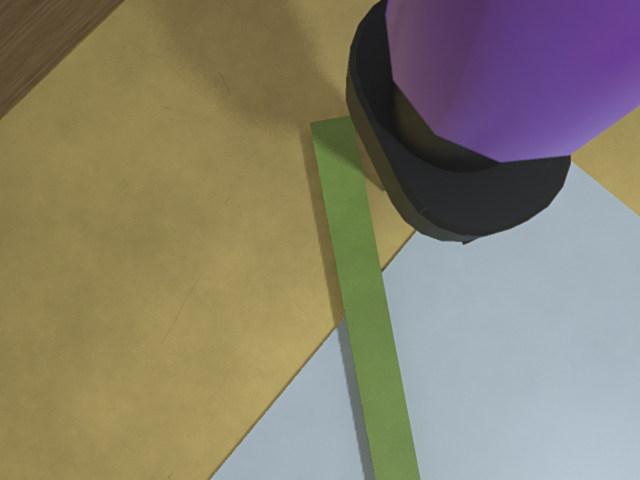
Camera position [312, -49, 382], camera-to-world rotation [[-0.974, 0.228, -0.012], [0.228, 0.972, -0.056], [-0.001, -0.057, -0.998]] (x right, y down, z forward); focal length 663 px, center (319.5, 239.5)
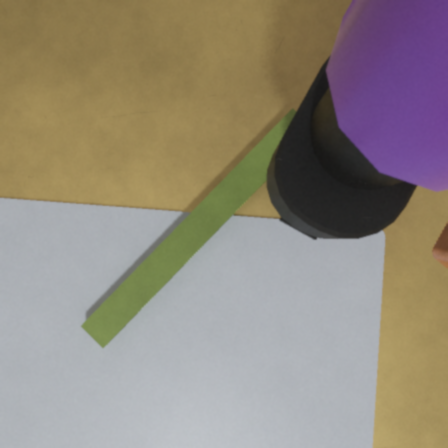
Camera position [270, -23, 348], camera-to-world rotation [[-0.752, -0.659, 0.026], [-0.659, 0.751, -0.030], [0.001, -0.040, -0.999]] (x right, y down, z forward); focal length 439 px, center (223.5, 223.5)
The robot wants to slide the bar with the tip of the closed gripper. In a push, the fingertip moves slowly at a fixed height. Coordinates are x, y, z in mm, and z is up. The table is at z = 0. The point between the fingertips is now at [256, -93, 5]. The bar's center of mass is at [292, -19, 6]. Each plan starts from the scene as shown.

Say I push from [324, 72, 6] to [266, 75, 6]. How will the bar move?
It slides, and turns counterclockwise by about 20° (seen from above).

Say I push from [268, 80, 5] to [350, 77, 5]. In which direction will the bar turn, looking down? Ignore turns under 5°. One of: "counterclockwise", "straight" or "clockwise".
clockwise

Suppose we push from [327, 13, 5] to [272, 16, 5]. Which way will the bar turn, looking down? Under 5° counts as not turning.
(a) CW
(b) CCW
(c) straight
b

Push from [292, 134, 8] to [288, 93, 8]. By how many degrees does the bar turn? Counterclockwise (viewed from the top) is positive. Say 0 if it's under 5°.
0

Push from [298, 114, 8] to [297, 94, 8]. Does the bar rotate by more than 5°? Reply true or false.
false

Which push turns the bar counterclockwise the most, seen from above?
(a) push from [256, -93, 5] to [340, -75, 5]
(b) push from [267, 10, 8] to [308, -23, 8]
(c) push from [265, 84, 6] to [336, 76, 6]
(a)
